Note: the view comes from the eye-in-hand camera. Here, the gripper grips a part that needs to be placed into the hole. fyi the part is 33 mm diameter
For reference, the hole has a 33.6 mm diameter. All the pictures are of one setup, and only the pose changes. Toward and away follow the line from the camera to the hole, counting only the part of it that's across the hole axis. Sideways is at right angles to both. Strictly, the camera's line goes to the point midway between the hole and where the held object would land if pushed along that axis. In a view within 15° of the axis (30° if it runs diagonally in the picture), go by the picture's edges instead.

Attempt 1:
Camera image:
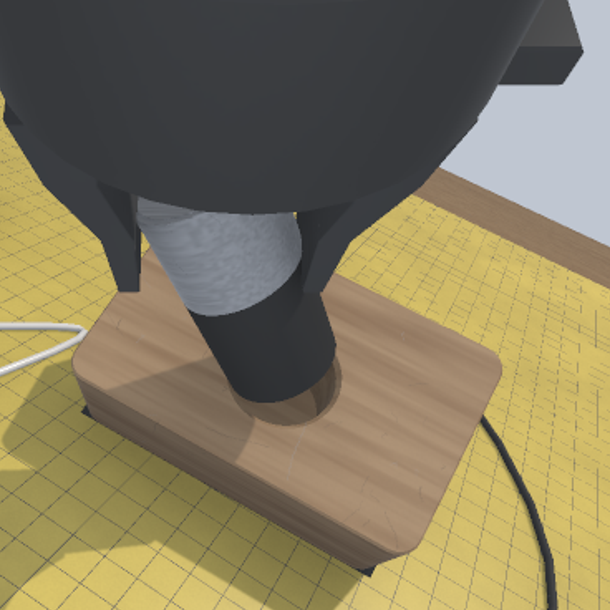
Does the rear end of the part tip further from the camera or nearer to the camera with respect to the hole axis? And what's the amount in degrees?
Further, 7.8 degrees
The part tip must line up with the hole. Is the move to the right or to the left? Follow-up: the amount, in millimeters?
Right, 2.6 mm
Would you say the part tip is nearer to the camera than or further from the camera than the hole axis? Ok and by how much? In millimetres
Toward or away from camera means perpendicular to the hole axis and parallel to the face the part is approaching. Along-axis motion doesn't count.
Nearer, 1.3 mm

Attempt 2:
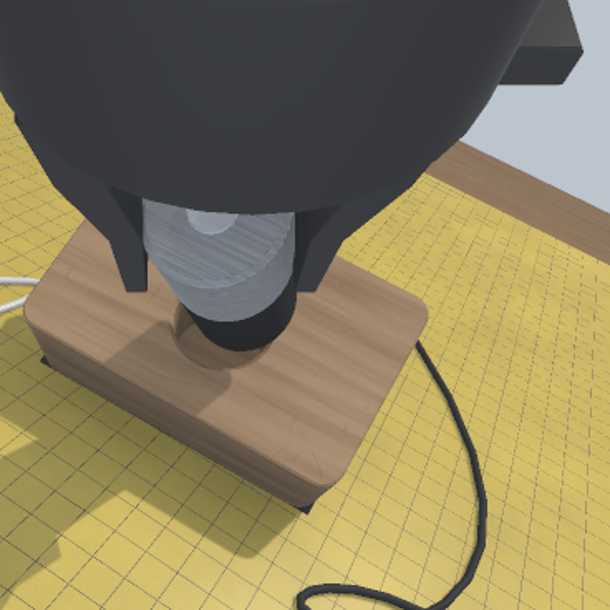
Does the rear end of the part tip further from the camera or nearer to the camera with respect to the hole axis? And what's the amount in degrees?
Nearer, 15.1 degrees
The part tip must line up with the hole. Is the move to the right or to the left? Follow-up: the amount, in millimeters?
Left, 5.4 mm
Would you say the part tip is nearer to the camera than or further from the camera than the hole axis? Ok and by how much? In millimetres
Further, 1.4 mm

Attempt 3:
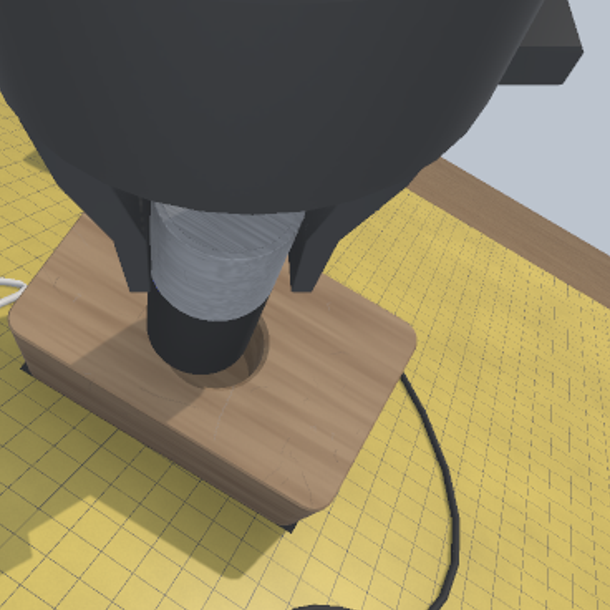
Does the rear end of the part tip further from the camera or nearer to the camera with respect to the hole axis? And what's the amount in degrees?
0.0 degrees
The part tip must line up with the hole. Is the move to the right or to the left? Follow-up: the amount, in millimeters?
Right, 6.2 mm
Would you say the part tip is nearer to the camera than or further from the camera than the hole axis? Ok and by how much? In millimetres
Nearer, 1.8 mm

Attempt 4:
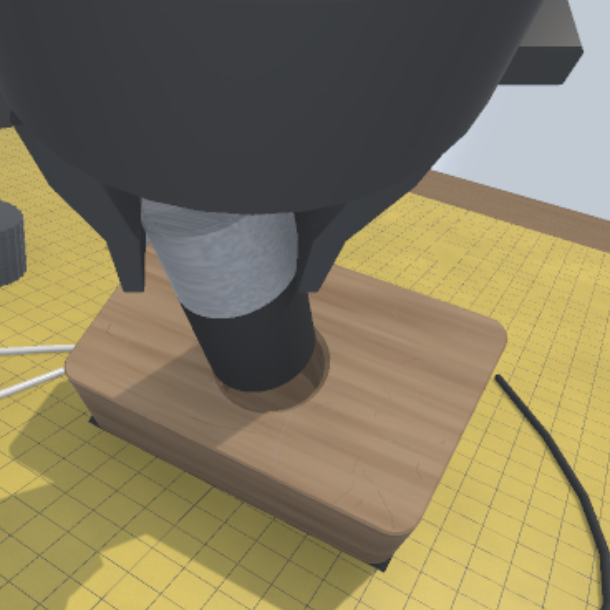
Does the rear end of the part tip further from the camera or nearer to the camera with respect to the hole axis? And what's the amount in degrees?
Further, 2.8 degrees
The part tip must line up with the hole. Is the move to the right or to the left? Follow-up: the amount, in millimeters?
Right, 2.8 mm
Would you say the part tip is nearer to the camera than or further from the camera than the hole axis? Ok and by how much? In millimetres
Further, 2.6 mm

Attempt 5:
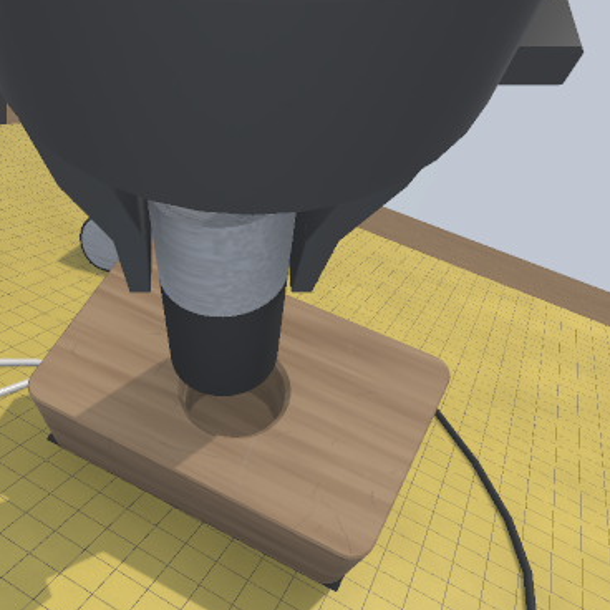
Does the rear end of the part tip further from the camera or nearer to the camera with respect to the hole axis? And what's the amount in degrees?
Further, 3.4 degrees
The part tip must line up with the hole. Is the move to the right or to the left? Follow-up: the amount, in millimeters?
Right, 4.1 mm
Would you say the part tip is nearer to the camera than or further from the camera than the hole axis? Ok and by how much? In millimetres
Further, 6.2 mm

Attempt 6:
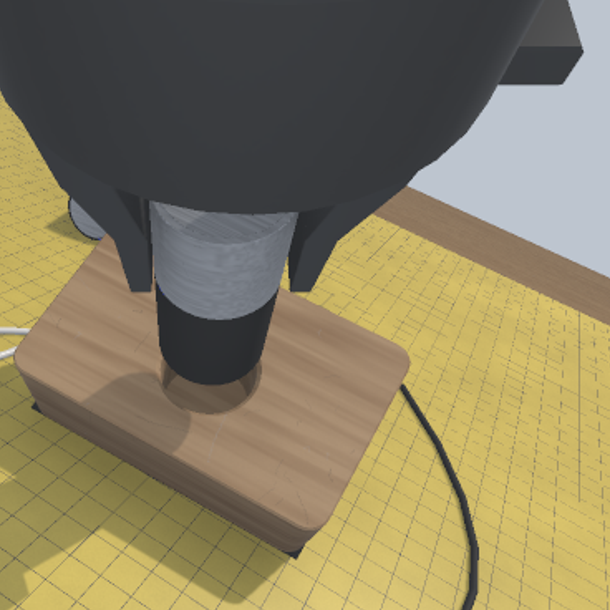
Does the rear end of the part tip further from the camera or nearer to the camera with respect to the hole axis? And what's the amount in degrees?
0.0 degrees
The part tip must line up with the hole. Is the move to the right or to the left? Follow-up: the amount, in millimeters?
0.0 mm
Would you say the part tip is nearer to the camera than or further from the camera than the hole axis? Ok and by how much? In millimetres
0.0 mm

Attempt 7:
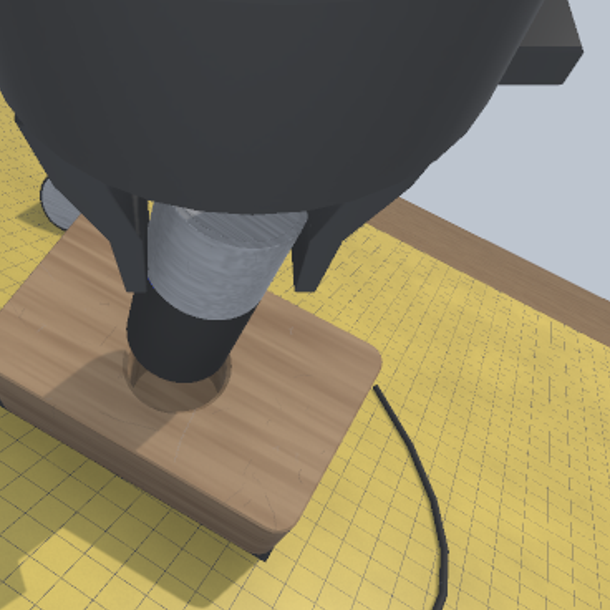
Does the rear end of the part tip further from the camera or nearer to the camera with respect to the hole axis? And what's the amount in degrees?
Nearer, 0.1 degrees
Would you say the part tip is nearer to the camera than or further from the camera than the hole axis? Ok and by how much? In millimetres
Further, 2.3 mm

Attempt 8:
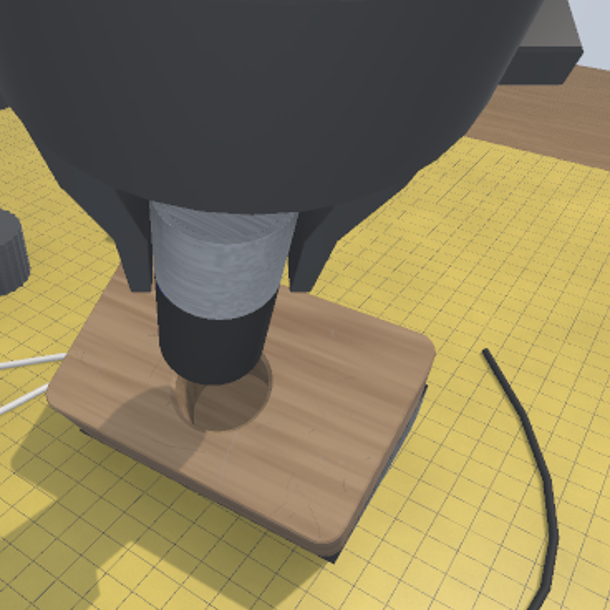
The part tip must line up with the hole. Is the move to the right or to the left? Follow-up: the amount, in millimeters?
Left, 4.0 mm
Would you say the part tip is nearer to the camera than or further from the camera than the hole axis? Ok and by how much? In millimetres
Further, 4.6 mm
